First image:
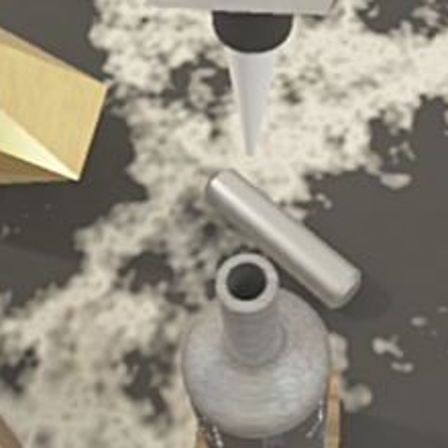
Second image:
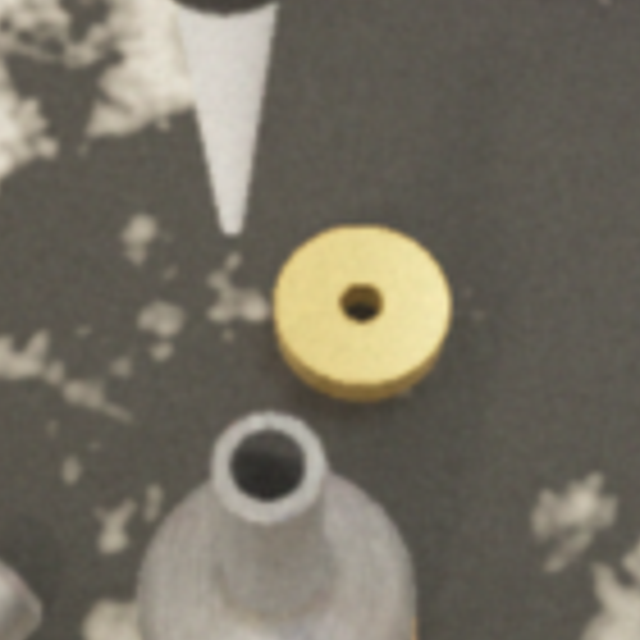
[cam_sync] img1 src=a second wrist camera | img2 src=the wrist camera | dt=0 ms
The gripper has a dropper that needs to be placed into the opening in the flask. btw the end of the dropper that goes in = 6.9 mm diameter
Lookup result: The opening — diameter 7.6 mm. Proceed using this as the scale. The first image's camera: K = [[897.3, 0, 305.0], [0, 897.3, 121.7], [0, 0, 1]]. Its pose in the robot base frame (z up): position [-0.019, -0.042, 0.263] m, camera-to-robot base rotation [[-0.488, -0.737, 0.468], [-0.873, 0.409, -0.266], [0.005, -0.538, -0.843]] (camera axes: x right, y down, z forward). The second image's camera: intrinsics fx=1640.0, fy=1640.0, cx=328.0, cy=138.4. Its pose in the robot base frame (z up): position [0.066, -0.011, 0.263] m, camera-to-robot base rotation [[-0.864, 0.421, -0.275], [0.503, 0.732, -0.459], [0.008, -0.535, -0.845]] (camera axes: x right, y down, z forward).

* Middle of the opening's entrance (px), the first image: (246, 281)
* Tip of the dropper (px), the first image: (250, 152)
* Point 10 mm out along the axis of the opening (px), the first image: (243, 258)
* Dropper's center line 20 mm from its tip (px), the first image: (251, 72)
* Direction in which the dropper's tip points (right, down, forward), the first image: [-0.06, 0.51, 0.86]
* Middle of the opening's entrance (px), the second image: (268, 464)
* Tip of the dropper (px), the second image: (231, 226)
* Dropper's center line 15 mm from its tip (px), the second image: (228, 108)
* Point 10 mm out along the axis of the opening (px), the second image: (265, 425)
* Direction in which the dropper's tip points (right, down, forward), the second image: [-0.03, 0.58, 0.81]
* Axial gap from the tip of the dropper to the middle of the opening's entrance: 43 mm
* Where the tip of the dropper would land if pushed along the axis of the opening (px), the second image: (250, 438)
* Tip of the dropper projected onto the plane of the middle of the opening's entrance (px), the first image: (261, 272)
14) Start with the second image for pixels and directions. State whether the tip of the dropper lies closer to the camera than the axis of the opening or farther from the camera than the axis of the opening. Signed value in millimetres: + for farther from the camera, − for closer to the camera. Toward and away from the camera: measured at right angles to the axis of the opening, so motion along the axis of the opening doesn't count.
3
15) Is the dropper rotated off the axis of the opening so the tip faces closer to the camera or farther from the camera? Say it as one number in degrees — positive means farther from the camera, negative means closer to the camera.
-3
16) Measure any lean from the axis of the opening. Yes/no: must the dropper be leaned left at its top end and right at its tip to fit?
yes
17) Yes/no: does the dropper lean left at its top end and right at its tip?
no
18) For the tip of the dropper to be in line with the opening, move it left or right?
Right
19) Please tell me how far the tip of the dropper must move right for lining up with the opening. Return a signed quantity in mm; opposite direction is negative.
2
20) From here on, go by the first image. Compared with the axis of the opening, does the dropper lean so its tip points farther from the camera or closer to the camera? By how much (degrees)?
2° farther
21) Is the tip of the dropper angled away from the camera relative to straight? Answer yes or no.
yes
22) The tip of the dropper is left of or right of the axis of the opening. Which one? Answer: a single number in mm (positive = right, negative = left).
3
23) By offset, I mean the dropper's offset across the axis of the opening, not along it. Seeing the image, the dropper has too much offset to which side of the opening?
The right
